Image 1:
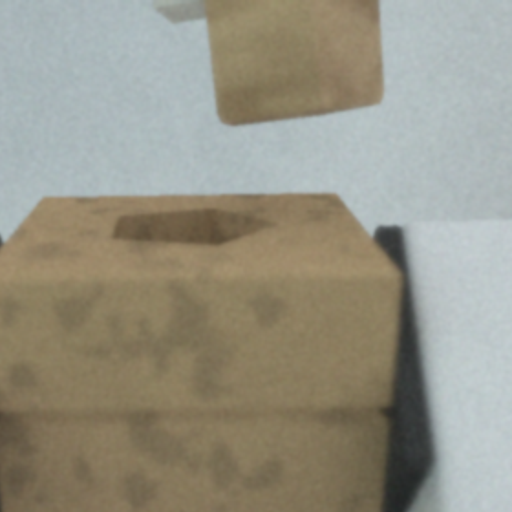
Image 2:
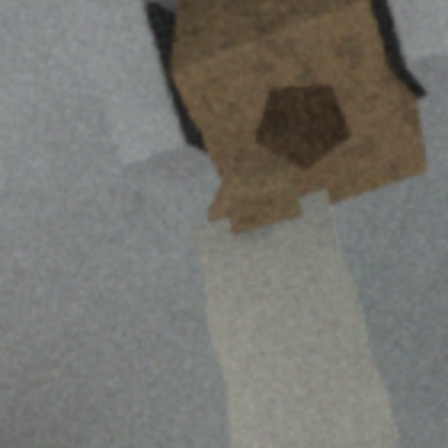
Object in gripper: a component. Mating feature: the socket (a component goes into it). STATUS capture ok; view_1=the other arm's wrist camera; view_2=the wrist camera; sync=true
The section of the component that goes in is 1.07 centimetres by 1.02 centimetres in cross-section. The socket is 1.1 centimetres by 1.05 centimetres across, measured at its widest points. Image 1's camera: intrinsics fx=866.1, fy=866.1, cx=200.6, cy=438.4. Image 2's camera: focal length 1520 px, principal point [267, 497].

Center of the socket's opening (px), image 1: [188, 225]
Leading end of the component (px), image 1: [294, 115]
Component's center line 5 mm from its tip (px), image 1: [287, 30]
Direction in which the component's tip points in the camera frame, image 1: [0.12, 0.95, 0.30]
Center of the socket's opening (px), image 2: [302, 124]
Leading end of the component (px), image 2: [254, 195]
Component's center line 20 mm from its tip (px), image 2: [283, 311]
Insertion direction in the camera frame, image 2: [0.00, -0.67, 0.74]
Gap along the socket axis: 0.62 cm
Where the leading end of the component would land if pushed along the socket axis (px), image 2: [255, 166]
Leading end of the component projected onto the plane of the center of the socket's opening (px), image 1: [291, 214]
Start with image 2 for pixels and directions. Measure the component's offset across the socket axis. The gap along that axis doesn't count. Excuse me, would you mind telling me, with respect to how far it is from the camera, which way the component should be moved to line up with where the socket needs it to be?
Nearer the camera
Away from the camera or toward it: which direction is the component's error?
Away from the camera.
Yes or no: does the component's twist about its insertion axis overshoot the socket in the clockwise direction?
Yes
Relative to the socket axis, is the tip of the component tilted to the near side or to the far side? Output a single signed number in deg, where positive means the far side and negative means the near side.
-6
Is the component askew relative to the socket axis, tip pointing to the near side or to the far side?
Near side
